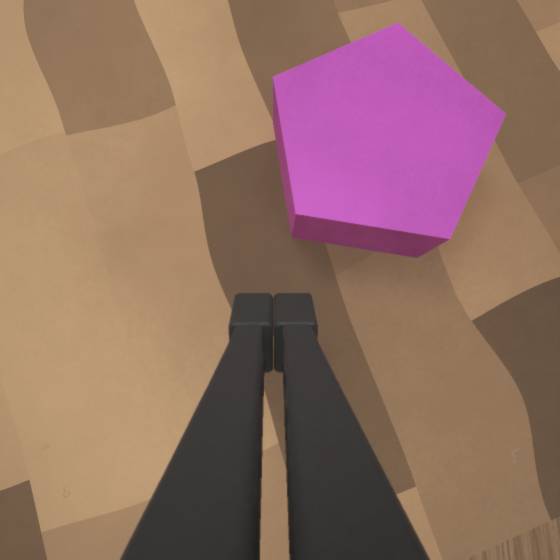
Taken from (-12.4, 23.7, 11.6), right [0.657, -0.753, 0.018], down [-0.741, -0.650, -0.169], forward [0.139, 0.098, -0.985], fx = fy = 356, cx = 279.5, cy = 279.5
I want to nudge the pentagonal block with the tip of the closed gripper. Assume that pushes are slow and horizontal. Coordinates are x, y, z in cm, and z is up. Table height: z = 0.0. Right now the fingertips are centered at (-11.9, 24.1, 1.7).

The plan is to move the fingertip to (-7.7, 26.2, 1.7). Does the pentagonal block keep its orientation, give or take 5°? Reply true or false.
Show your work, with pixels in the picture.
The push goes from (273, 315) to (312, 163).
In the picture, it goes mostly up.
The center of mass is at (373, 150). Projected to the push's height, it's at (379, 140).
The push's line passes left of the center of mass.
Pushing up, left of the center of mass, turns it clockwise.
Answer: false
